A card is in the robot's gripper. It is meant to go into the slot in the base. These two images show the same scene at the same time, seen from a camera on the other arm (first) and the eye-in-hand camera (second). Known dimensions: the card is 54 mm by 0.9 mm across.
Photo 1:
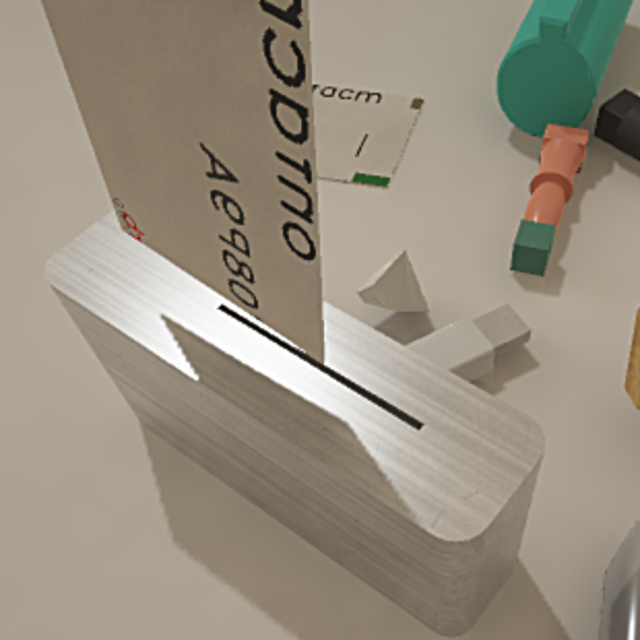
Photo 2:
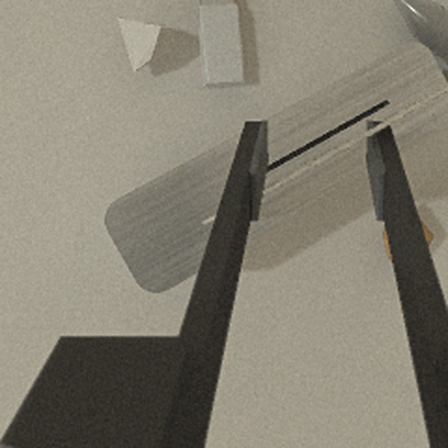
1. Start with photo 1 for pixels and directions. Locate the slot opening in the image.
(314, 363)
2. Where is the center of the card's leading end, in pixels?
(219, 293)
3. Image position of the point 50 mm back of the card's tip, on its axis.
(157, 19)
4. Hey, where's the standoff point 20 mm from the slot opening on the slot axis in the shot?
(297, 291)
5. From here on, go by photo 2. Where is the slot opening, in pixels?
(318, 140)
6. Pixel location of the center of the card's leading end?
(281, 178)
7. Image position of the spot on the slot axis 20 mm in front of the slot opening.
(335, 135)
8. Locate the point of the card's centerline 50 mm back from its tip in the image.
(331, 152)
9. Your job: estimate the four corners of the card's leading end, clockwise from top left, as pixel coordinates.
(206, 219), (349, 138), (351, 141), (207, 222)
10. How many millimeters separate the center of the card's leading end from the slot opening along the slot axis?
11.9 mm
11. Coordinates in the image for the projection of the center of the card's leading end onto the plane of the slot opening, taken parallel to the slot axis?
(274, 179)
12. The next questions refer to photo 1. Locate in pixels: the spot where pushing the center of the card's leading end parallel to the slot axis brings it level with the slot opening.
(234, 334)
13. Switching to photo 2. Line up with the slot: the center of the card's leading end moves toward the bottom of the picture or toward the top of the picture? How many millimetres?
Up, 12.7 mm
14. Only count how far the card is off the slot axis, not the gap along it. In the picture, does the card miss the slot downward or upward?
It misses downward in the picture.
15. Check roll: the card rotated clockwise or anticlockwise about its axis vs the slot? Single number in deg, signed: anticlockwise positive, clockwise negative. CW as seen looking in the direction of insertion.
0
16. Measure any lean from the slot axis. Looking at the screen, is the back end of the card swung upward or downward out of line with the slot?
upward
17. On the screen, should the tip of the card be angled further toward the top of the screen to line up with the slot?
Yes
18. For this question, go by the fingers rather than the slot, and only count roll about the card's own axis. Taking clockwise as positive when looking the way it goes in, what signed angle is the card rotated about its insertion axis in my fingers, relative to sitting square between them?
-31°
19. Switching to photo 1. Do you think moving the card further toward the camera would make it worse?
No
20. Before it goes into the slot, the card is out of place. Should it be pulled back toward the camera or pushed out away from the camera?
Pulled back
